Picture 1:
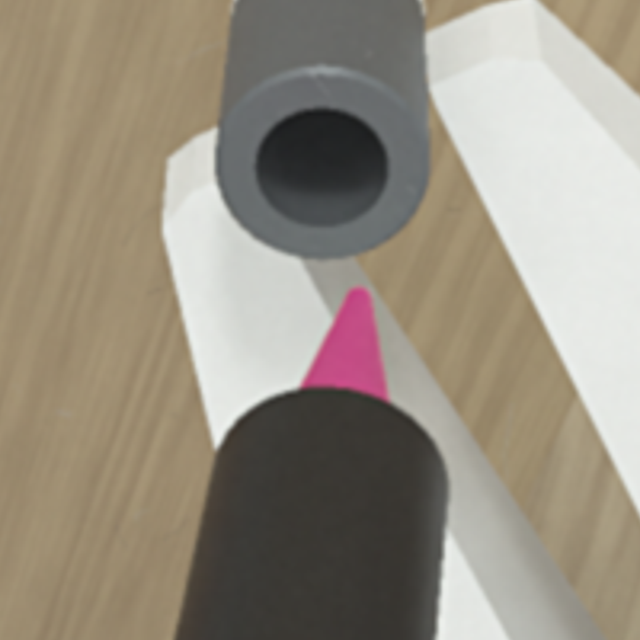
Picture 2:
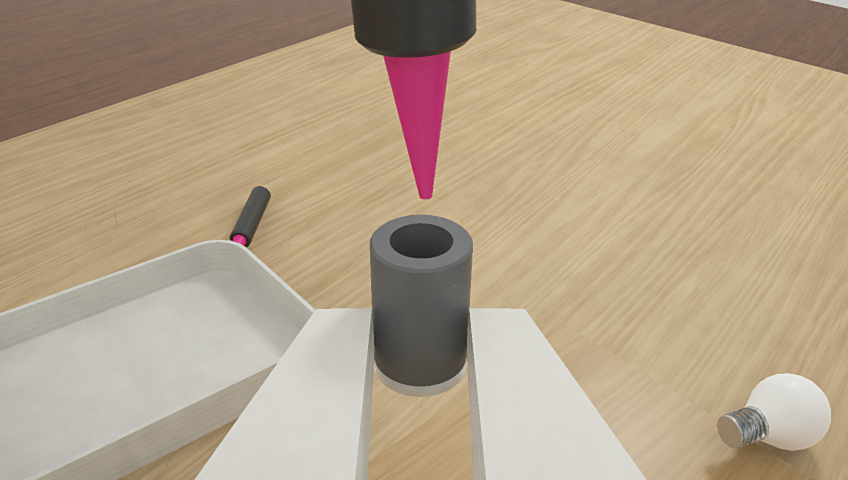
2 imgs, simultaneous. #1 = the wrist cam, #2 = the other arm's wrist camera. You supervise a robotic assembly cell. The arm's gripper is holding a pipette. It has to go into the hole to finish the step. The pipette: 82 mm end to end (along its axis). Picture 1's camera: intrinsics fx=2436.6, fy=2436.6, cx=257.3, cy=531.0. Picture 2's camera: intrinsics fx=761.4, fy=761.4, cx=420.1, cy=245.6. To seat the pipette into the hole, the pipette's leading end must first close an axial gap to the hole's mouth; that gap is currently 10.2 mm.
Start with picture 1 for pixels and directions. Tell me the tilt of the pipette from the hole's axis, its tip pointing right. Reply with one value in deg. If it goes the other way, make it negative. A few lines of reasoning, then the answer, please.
Tip at (359, 297)
30 mm back along its center line: (317, 569)
If it were straight, that would be at (355, 569)
The difference has a component of 38.0 px left
At about 17.62 px/mm, that's 38.0 / 17.62 = 2.2 mm
Its rear end leans asin(2.2 / 30) = 4° that way, so its tip points right
Final answer: +4
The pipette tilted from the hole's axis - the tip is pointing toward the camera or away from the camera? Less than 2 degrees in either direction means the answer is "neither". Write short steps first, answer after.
Tip at (359, 297)
30 mm back along its center line: (317, 569)
If it were straight, that would be at (355, 569)
The difference has a component of 1.6 px away from the camera
At about 14.04 px/mm, that's 1.6 / 14.04 = 0.1 mm
Its rear end leans asin(0.1 / 30) = 0° that way
Final answer: neither
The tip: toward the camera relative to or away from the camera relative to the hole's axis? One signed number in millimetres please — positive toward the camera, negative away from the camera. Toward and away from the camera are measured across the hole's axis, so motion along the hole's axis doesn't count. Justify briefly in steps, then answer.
Picture 1: tip at (359, 297), hole at (322, 168)
Picture 2: tip at (425, 196), hole at (421, 240)
Let g be the gap along the axis, d the offset away from picture 1's camera, and s the offset to the right in picture 1
s ≈ 2.8 mm
In picture 1 it looks 8.4 mm out along the axis: 0.47 g + 0.88 d - 0.02 s = 8.4
In picture 2 it looks 5.8 mm out along the axis: 0.83 g - 0.49 d - 0.25 s = 5.8
Solving: g = 10.3 mm, d = 4.1 mm
Final answer: -4.1
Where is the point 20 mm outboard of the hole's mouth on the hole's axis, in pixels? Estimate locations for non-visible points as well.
(315, 319)
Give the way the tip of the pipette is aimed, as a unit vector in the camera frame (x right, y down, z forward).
[0.11, -0.59, 0.80]
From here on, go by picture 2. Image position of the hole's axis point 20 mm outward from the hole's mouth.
(422, 112)
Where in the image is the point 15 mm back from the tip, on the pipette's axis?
(419, 87)
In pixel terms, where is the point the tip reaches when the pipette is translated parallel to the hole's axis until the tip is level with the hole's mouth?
(425, 260)
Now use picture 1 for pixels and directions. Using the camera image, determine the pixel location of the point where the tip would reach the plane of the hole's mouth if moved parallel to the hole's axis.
(360, 222)
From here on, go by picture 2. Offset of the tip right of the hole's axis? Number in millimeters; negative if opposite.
+0.5
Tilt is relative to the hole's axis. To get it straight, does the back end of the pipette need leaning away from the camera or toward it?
Toward the camera
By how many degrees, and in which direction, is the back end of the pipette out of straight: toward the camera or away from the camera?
2°, away from the camera
